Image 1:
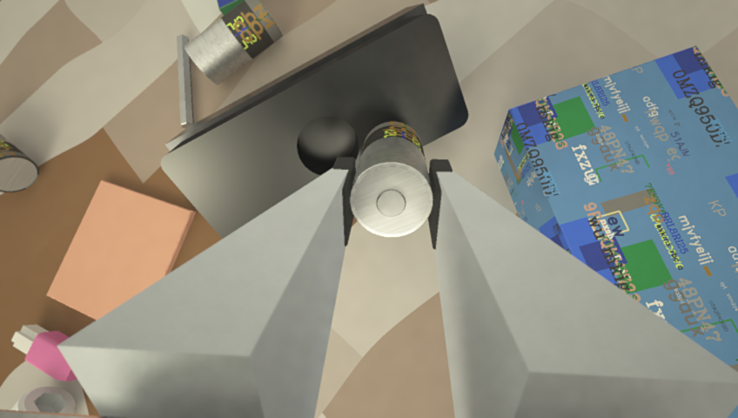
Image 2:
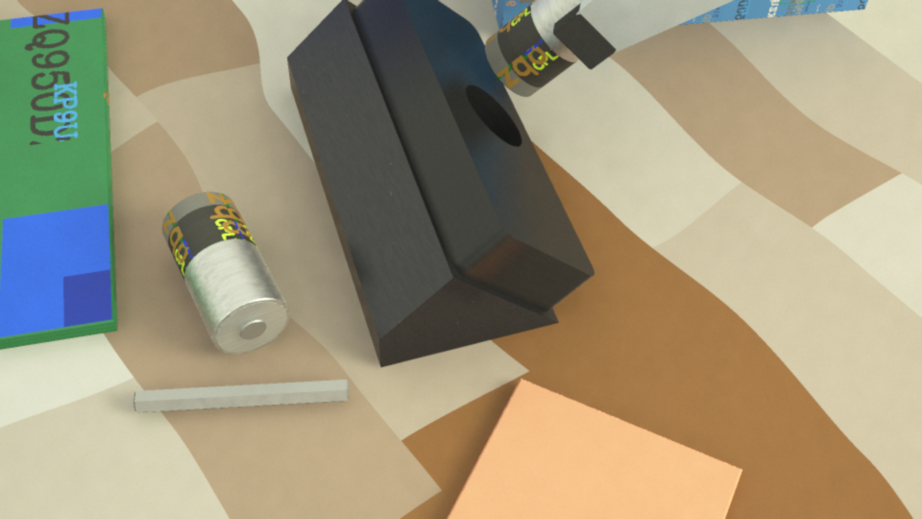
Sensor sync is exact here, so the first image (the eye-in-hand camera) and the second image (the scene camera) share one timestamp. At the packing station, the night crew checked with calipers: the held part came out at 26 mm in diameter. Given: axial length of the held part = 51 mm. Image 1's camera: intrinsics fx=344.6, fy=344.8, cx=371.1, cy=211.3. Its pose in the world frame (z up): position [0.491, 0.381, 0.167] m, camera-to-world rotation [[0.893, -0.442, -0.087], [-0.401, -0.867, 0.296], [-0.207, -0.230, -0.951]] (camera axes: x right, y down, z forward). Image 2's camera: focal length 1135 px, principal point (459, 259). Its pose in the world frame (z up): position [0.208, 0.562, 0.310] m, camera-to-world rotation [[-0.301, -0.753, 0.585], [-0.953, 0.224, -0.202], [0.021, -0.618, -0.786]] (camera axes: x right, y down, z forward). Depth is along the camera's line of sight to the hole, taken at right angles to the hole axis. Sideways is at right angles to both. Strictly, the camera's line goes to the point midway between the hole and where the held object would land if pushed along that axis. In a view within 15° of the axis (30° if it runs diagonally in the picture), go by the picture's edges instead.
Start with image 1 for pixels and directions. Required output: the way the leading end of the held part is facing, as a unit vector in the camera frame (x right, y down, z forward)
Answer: [0.06, -0.47, 0.88]
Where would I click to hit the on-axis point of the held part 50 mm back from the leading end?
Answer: (391, 202)
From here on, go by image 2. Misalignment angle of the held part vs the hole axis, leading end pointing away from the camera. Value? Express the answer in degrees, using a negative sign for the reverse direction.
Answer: 11
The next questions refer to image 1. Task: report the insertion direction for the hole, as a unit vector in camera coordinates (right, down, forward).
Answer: [-0.14, -0.46, 0.87]
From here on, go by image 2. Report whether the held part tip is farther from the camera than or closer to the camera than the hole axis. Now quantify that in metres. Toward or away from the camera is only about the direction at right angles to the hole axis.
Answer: farther, 0.026 m
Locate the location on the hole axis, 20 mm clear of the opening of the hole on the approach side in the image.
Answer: (535, 77)
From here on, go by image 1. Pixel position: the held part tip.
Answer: (392, 151)
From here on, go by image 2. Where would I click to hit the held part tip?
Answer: (509, 67)
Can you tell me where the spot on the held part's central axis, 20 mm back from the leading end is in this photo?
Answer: (549, 36)
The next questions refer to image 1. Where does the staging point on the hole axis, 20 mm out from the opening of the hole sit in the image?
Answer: (330, 162)
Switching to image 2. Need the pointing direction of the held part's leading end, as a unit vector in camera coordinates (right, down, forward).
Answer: [-0.69, 0.46, 0.56]
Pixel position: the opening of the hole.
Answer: (494, 115)
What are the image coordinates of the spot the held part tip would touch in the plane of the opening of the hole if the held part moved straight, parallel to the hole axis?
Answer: (493, 82)
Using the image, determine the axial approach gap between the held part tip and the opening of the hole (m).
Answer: 0.008 m
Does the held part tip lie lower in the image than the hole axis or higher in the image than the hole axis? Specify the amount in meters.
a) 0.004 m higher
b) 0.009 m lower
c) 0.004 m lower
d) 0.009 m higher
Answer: d
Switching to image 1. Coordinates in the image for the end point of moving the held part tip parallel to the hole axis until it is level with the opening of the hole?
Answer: (389, 145)
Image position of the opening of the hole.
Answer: (328, 147)
